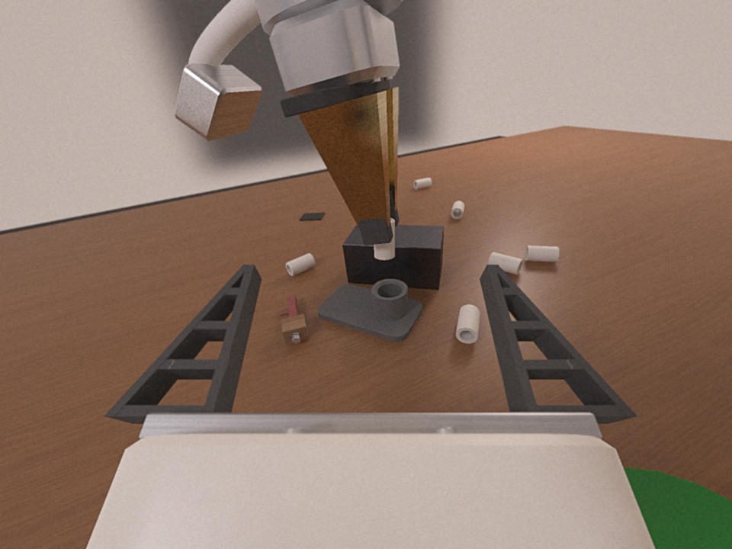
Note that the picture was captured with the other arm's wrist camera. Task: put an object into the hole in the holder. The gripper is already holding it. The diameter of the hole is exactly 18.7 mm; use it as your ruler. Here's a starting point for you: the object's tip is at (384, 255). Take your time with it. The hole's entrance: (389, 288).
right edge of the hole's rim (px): (401, 288)
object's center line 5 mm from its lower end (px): (384, 249)
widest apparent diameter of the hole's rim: 25 px
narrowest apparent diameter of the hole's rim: 14 px
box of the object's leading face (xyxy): [374, 251, 394, 259]
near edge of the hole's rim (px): (390, 296)
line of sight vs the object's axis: 66.9 degrees
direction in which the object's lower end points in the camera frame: [0.04, 0.89, 0.45]
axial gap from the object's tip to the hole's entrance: 28.0 mm
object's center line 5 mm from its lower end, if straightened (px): (384, 249)
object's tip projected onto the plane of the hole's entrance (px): (386, 287)
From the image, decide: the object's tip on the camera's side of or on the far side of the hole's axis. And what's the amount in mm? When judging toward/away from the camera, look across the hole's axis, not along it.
1.5 mm to the far side
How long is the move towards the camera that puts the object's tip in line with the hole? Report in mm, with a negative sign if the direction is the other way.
1.5
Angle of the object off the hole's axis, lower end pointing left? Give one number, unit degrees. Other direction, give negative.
2.7
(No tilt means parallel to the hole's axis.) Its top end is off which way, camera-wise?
Away from the camera.
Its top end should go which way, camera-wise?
Toward the camera.
